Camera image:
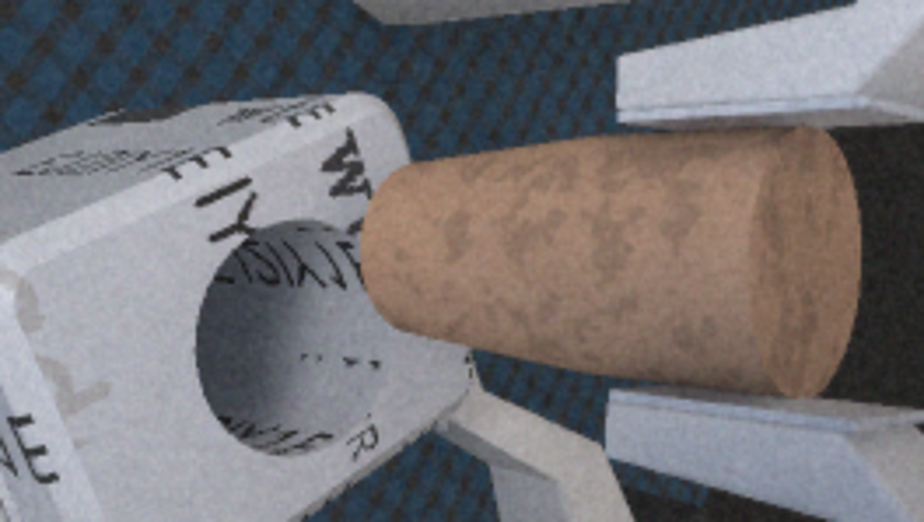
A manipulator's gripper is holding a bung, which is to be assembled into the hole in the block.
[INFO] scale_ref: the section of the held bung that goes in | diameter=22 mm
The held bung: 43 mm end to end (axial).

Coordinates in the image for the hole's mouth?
[301, 337]

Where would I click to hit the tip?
[420, 248]

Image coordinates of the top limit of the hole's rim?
[311, 219]

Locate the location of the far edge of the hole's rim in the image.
[393, 340]

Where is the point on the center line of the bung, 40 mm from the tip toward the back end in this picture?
[778, 261]

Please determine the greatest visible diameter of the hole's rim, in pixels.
238 px

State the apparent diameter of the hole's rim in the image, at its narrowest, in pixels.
196 px

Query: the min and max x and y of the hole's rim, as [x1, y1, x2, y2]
[195, 219, 394, 456]

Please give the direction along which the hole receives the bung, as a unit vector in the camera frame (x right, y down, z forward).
[-0.80, -0.02, 0.59]

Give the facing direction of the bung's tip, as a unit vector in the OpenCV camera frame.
[-0.87, -0.03, 0.49]

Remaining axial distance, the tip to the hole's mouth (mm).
4 mm

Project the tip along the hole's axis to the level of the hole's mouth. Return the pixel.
[396, 247]

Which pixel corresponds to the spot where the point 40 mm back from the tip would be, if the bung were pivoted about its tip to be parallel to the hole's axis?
[748, 259]

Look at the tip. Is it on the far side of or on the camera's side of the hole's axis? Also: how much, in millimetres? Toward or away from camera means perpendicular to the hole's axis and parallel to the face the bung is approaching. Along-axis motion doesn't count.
Far side, 11 mm

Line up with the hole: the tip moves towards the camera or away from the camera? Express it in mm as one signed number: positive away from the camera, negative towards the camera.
-11

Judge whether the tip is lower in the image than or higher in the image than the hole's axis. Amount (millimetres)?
Higher, 9 mm

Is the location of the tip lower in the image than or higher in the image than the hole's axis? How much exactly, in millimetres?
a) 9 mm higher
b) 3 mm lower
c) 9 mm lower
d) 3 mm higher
a

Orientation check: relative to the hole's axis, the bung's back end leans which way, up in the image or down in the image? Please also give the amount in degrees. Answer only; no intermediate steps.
Up, 0.2°

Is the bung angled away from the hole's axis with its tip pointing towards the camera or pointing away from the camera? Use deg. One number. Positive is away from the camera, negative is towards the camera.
-7.4

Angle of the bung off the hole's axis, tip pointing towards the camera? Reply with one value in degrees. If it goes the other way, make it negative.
7.4

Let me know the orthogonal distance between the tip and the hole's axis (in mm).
14 mm
